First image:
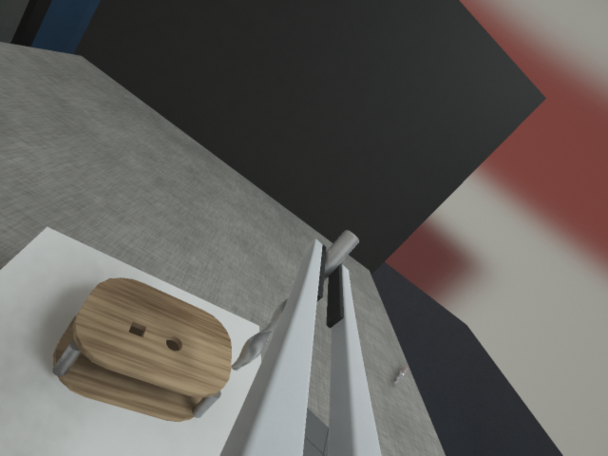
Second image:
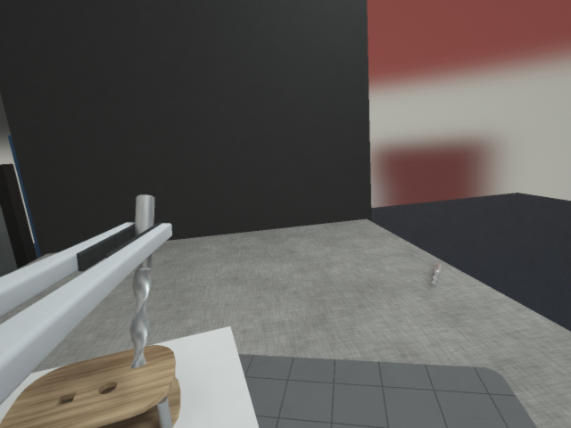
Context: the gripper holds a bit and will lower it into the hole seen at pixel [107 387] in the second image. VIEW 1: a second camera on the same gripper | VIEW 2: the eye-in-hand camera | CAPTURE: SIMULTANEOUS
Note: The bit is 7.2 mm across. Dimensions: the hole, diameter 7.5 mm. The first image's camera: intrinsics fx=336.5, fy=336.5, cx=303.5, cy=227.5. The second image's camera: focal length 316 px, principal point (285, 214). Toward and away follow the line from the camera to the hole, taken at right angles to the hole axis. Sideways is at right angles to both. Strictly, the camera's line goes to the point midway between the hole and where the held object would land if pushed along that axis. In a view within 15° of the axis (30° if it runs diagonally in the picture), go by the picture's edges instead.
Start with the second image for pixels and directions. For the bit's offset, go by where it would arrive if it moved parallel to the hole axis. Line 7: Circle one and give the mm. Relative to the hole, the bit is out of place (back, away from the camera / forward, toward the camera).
Forward, toward the camera, 23.6 mm
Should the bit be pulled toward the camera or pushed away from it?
pushed
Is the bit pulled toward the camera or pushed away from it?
pulled
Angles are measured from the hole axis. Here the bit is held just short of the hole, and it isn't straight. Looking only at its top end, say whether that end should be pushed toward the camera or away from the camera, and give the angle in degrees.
Toward the camera, 14°
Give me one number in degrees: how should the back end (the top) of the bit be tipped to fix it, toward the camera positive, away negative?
+14°
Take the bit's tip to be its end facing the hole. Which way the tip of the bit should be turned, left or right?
It should be turned to the right.
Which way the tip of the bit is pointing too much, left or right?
It points too much to the left.
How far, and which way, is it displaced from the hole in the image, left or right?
12.4 mm right
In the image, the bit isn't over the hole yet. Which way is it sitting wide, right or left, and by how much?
Right, 12.4 mm
